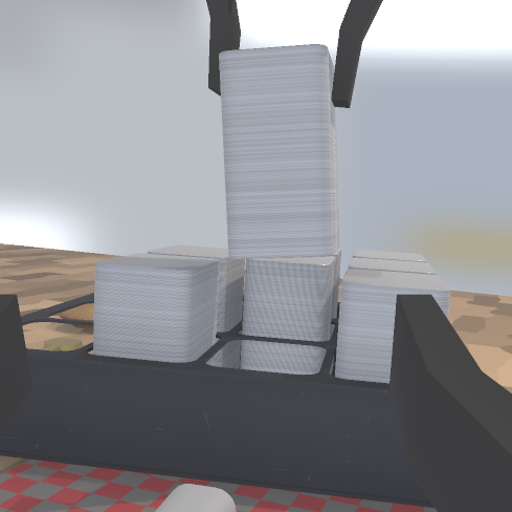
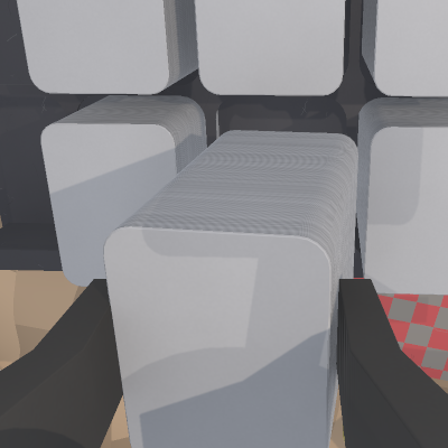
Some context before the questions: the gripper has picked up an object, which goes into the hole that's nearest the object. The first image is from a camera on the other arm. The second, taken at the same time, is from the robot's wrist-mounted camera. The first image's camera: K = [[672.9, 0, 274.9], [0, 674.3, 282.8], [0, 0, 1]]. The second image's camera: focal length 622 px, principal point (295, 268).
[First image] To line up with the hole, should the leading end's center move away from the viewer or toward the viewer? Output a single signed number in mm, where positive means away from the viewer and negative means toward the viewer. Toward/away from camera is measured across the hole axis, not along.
0.6
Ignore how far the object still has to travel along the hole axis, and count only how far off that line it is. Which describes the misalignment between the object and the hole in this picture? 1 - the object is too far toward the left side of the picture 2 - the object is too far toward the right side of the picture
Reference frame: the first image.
2
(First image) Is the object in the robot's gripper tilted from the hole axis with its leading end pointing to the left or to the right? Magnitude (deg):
right, 5.6°
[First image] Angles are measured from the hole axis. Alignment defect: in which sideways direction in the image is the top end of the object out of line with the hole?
Left
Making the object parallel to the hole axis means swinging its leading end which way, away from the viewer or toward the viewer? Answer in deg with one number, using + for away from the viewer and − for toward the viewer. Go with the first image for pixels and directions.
0.2
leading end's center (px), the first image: (287, 252)
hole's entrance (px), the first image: (270, 353)
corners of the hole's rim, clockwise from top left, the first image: (199, 365), (232, 335), (328, 344), (317, 376)
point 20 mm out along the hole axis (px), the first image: (272, 310)
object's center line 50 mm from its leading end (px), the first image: (283, 139)
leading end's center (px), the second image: (286, 221)
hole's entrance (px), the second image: (281, 180)
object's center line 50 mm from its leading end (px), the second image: (254, 291)
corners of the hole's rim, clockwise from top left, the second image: (213, 96), (347, 97), (342, 256), (222, 254)
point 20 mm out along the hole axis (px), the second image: (277, 195)
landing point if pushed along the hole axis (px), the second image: (294, 180)
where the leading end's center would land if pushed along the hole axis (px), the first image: (281, 354)
